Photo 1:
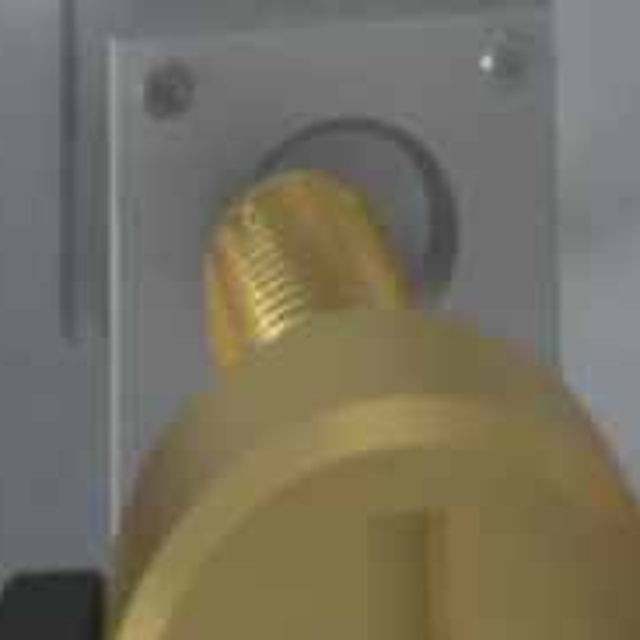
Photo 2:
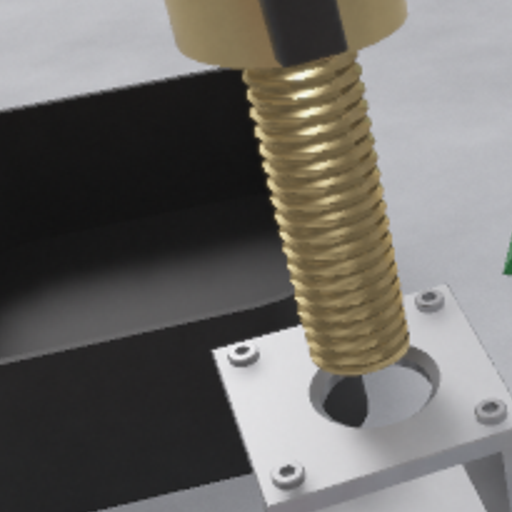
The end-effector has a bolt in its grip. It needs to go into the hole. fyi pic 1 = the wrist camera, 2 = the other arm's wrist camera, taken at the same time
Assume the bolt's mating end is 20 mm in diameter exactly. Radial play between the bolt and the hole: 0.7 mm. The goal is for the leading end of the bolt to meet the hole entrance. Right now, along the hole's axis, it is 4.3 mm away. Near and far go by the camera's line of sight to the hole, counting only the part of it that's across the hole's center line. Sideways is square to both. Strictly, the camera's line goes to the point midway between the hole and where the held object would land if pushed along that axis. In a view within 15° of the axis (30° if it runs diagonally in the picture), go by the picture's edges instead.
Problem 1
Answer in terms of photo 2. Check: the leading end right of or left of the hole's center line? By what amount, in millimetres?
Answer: 1.2 mm left
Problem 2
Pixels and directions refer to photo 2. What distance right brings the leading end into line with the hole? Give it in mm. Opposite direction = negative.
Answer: +1.2
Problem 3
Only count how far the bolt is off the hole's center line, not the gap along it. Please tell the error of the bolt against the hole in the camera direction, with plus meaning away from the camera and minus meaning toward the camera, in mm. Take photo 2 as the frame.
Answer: +5.6 mm
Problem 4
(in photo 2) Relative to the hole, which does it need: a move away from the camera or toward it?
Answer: toward
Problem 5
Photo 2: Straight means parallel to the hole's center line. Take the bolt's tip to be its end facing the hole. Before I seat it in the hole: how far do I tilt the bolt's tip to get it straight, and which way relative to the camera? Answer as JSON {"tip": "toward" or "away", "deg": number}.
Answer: {"tip": "away", "deg": 7}
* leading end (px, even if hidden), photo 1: (300, 266)
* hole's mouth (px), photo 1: (344, 241)
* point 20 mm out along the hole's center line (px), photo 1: (391, 319)
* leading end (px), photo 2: (360, 349)
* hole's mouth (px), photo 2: (374, 383)
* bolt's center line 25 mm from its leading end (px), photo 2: (336, 233)
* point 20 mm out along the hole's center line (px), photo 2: (356, 300)
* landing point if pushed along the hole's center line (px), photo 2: (364, 366)
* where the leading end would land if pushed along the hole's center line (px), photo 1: (291, 251)
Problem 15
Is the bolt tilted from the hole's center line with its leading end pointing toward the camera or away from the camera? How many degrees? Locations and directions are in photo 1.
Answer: 5° away
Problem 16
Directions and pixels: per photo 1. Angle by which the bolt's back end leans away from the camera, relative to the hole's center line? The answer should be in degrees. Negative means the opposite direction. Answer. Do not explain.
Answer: -5
